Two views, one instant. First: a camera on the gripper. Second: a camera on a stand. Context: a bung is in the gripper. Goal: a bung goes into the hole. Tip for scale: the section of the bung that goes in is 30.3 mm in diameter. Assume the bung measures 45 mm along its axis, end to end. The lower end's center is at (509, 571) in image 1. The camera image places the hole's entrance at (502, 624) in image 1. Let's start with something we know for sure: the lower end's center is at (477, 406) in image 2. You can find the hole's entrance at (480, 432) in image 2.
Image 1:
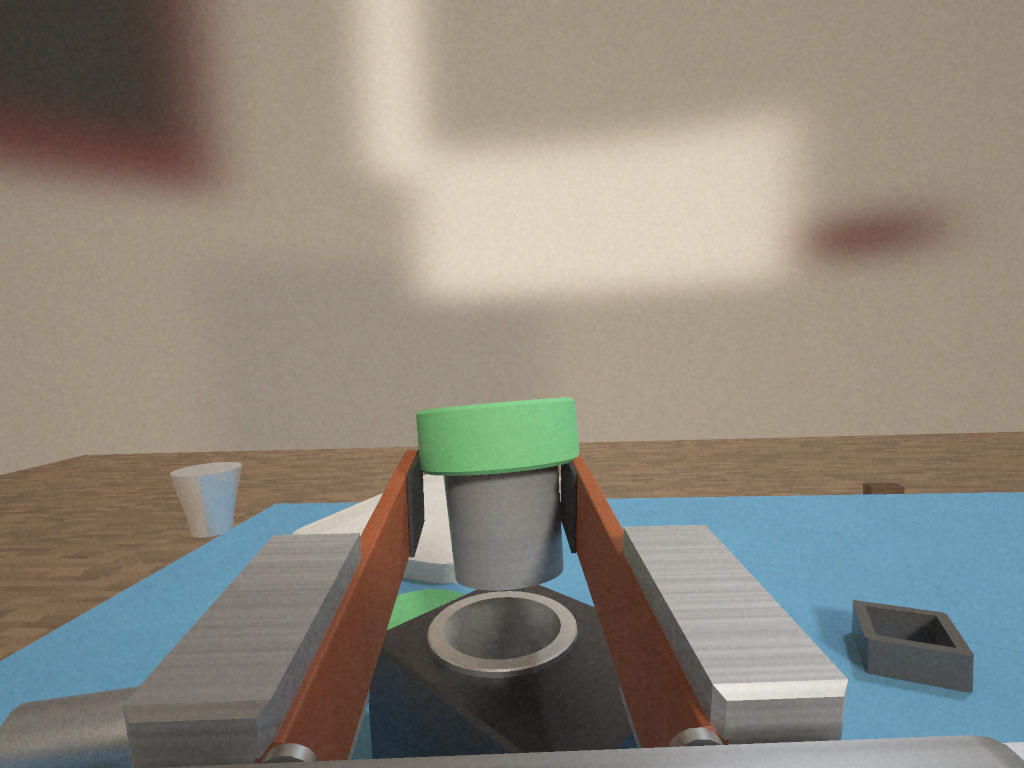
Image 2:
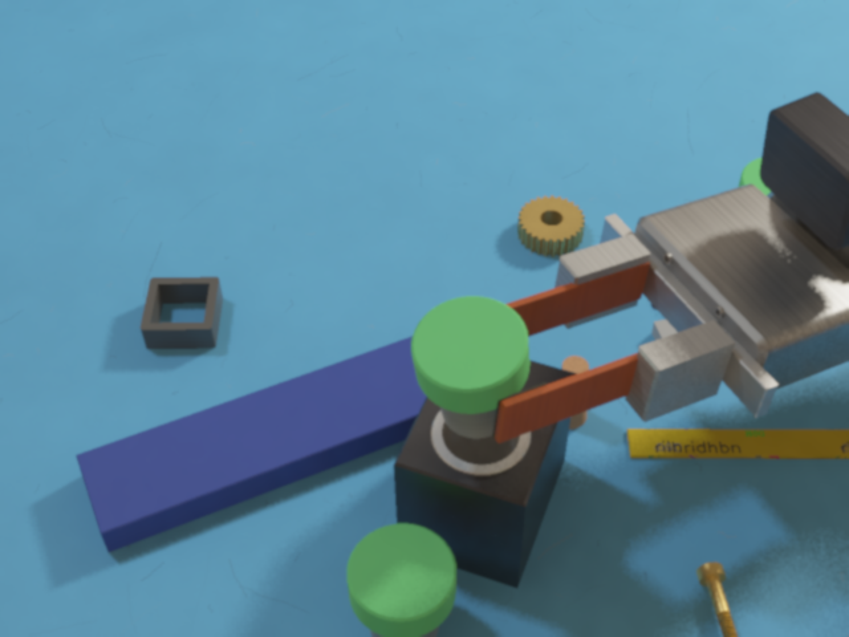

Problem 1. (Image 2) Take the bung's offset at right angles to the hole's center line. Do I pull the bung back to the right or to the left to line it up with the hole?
right
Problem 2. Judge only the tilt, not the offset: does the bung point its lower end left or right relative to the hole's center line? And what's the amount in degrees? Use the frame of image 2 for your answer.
right, 5.0°
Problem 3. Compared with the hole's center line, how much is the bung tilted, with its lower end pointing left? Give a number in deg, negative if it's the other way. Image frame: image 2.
-5.0
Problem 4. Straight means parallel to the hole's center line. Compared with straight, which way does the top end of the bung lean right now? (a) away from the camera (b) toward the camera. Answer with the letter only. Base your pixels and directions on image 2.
b
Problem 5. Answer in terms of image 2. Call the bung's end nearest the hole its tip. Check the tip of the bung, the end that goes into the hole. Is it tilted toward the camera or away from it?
Away from it
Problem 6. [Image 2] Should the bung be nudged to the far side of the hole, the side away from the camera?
No
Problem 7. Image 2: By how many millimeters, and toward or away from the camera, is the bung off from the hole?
2 mm away from the camera.
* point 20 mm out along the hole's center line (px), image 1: (499, 551)
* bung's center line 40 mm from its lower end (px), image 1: (496, 420)
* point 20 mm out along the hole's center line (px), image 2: (482, 401)
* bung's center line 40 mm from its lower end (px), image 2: (470, 348)
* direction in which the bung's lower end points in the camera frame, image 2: [0.11, 0.59, 0.80]
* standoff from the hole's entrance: 14 mm
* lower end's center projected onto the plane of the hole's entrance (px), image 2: (476, 428)
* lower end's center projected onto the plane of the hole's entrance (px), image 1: (511, 623)
